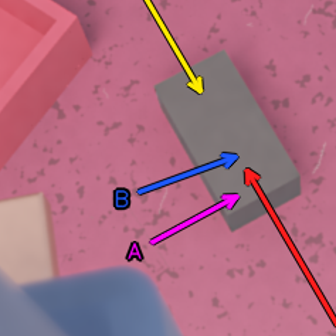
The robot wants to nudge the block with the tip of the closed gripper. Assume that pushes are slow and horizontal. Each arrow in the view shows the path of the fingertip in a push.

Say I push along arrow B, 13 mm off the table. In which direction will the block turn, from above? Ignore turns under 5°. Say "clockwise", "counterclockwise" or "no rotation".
counterclockwise
